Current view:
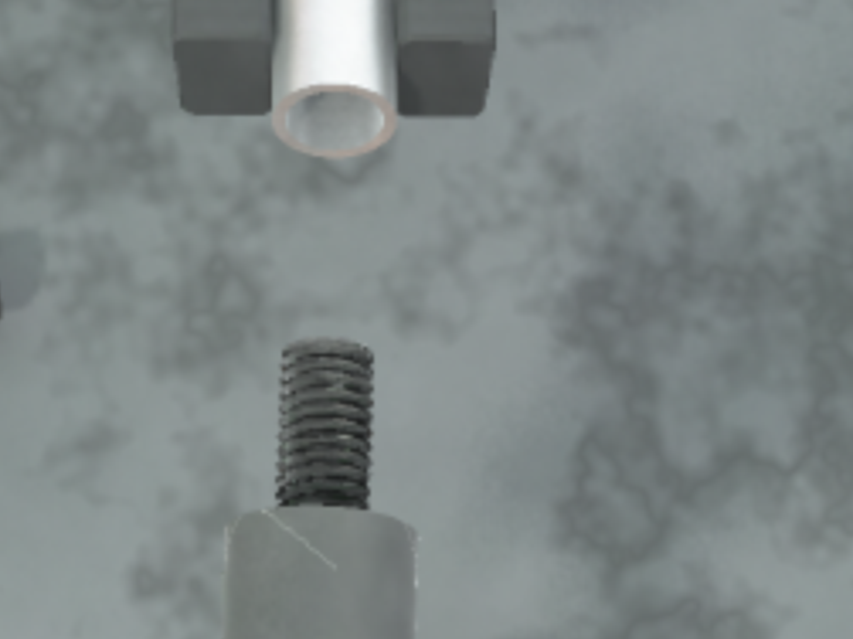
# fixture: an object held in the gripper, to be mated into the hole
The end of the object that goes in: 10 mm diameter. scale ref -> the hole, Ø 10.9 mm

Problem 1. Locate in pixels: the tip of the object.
x=327, y=354

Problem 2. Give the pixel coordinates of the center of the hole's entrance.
x=334, y=121

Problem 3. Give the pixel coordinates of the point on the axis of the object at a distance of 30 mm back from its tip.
x=318, y=635

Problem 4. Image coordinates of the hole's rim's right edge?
x=383, y=121

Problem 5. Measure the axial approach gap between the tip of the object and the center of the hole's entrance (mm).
29 mm

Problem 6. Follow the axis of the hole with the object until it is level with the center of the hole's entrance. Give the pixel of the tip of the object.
x=324, y=103

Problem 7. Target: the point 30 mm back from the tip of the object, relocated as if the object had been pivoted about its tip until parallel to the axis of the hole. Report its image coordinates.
x=330, y=632

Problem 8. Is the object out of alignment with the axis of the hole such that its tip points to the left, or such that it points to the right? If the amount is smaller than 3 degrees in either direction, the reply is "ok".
ok

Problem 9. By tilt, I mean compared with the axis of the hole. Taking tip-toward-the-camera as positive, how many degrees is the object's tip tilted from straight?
2 degrees

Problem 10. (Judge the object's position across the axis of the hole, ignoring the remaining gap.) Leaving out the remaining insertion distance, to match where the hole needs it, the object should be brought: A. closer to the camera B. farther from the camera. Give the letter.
B

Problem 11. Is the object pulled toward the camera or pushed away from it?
pulled
